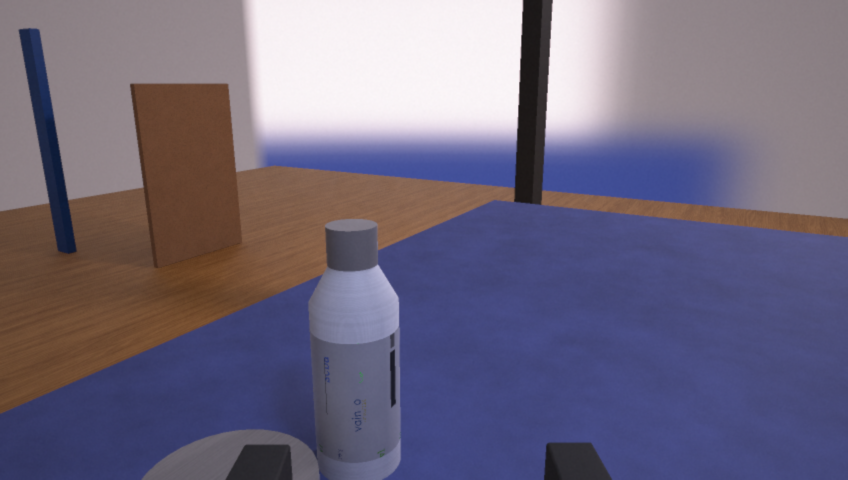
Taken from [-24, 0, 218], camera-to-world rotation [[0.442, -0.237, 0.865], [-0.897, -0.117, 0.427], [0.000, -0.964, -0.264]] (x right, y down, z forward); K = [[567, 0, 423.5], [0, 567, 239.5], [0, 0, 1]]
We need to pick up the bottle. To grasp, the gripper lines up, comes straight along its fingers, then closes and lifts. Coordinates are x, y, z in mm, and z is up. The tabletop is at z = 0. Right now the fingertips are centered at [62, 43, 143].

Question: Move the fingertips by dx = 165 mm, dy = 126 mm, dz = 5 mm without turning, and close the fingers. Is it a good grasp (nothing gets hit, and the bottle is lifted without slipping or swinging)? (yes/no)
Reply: yes

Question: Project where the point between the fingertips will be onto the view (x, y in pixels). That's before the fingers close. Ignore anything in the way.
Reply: [348, 218]
